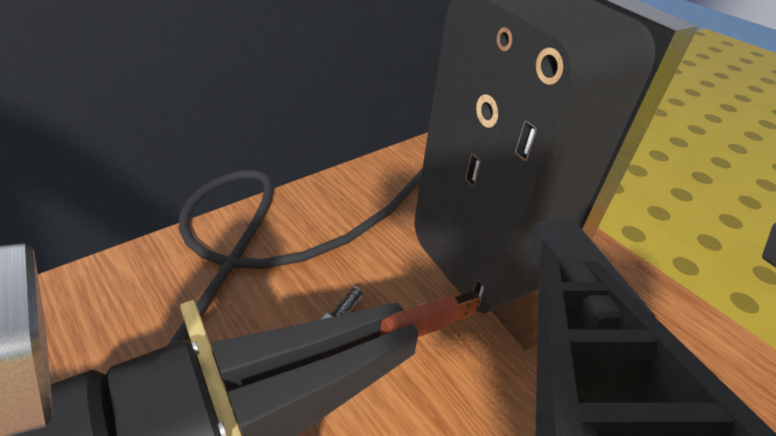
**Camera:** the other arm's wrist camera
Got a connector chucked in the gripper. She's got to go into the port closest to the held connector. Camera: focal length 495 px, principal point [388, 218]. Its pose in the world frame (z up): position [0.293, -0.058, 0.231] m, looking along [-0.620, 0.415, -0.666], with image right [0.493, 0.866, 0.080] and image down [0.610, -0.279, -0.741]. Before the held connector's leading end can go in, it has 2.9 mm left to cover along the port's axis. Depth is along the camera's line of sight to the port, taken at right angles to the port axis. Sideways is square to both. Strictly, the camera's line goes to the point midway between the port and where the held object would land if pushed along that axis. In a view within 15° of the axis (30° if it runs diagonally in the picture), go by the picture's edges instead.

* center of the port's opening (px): [477, 292]
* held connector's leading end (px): [474, 302]
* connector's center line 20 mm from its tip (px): [437, 315]
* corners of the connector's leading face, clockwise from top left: [475, 290], [480, 297], [474, 314], [469, 307]
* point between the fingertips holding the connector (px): [408, 327]
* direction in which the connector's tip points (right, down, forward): [0.89, -0.21, 0.40]
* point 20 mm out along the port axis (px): [442, 308]
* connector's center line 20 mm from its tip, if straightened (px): [438, 318]
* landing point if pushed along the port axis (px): [480, 300]
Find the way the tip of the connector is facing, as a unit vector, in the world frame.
[0.06, 1.00, -0.04]
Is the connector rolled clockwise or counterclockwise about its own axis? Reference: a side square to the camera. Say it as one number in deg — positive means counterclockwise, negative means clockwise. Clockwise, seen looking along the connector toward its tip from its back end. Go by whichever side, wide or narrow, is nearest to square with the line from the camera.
32
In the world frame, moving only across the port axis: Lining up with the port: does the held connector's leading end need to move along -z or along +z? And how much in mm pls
2.6 mm +z
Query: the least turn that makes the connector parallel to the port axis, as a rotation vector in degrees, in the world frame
[2, 0, 4]
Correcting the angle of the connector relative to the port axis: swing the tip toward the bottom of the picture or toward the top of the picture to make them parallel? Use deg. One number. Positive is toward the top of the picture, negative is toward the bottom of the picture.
4
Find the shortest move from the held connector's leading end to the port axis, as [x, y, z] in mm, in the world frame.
[-2.4, 0.0, 2.6]
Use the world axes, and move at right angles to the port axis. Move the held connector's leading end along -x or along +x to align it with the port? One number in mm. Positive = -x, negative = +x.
2.4
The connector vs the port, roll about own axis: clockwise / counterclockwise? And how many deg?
1° counterclockwise
